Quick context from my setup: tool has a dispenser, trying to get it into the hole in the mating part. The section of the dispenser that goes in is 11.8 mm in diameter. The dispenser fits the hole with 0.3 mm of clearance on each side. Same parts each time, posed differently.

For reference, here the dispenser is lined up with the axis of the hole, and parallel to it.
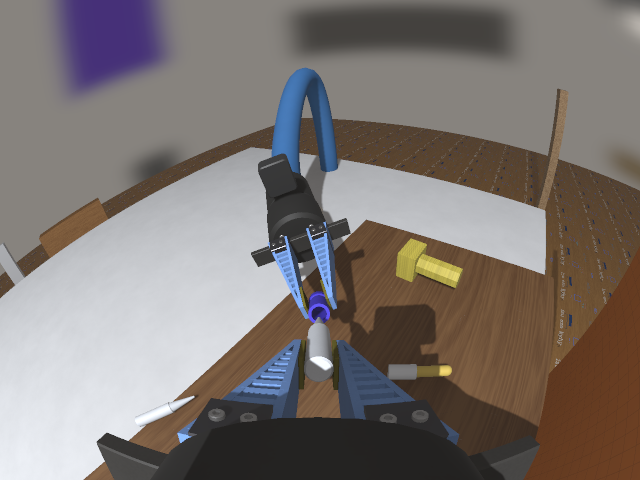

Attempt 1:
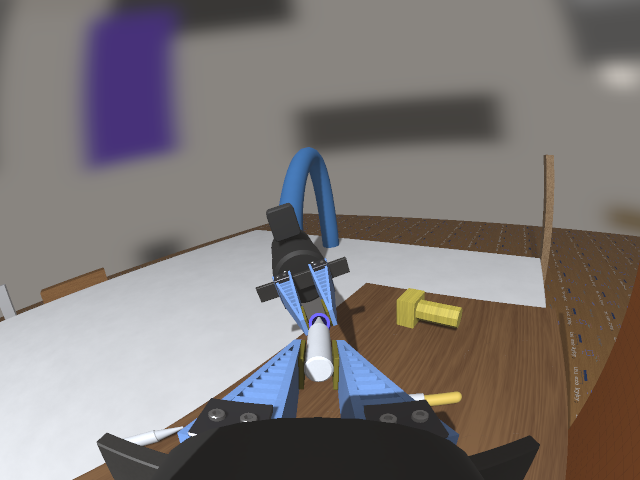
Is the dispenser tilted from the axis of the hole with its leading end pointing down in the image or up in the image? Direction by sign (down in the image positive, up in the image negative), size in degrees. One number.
-20
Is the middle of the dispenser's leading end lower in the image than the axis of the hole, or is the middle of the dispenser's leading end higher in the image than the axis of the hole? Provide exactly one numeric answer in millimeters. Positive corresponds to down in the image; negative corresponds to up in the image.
-2.8
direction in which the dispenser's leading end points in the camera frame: [0.00, 0.00, 1.00]

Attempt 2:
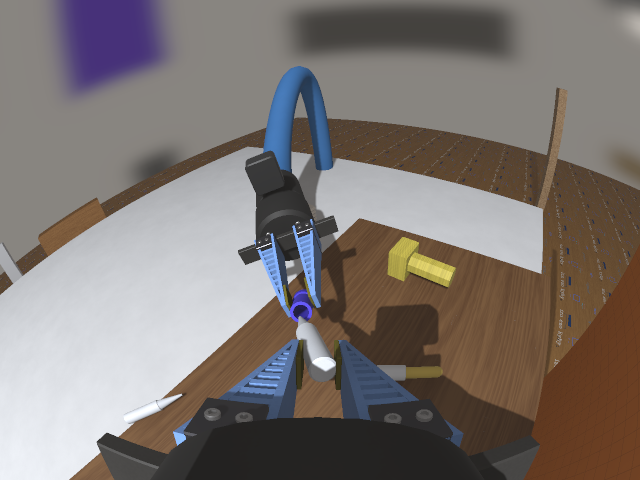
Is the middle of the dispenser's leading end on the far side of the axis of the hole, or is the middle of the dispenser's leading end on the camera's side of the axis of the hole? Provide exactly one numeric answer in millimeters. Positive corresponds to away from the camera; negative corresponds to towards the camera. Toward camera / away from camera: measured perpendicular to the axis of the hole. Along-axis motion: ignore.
1.5
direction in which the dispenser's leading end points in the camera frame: [-0.19, -0.02, 0.98]

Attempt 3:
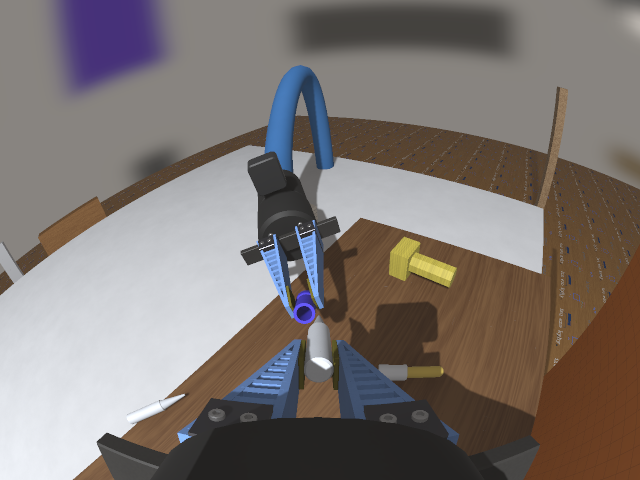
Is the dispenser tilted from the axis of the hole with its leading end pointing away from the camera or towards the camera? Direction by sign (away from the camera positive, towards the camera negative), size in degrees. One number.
-1
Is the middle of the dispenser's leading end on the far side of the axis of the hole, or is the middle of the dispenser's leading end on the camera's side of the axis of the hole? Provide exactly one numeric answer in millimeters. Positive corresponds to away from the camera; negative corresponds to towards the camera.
-1.3
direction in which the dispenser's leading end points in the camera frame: [0.00, -0.02, 1.00]
